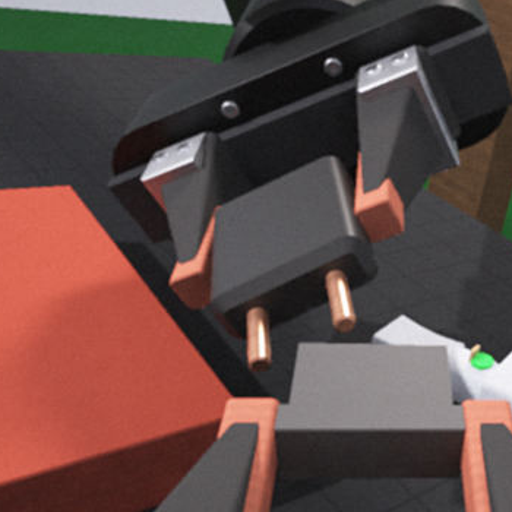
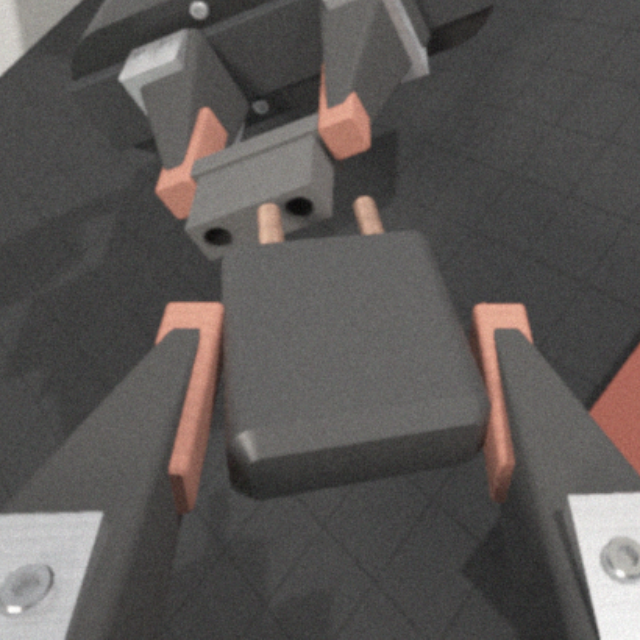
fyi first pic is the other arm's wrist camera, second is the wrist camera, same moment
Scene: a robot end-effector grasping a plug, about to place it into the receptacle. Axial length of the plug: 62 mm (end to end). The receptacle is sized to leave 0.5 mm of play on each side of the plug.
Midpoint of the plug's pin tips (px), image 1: (302,345)
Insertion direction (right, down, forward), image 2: [-0.12, -0.61, 0.78]
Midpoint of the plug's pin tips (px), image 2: (317,207)
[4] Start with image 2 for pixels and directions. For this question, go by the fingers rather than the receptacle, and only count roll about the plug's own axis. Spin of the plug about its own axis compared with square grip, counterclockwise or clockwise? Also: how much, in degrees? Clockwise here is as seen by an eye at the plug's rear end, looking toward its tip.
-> 0°
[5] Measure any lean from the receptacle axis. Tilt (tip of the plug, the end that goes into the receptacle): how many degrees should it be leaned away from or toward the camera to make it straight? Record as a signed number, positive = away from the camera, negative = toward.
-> -5°
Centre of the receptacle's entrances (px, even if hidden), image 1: (373,362)
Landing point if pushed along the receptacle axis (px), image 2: (317,196)
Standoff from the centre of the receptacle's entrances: 3.6 mm
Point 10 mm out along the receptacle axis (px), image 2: (253,255)
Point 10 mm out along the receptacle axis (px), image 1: (374,331)
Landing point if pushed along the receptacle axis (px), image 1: (300,357)
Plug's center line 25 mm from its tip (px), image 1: (294,275)
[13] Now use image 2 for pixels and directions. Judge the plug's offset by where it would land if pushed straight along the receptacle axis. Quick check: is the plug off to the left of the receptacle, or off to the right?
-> It's off to the right.
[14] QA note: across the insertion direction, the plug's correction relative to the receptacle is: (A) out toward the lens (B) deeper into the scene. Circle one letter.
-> B
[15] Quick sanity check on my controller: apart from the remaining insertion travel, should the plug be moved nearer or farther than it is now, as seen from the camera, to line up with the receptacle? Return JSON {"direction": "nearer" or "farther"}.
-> {"direction": "farther"}
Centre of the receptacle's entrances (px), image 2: (258,223)
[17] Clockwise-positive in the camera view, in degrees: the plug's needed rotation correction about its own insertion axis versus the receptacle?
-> -27°
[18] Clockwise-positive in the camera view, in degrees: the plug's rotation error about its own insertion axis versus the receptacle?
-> 27°
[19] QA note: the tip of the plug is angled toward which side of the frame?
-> Left
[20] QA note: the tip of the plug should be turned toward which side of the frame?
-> Right
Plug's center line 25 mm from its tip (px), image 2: (333,287)
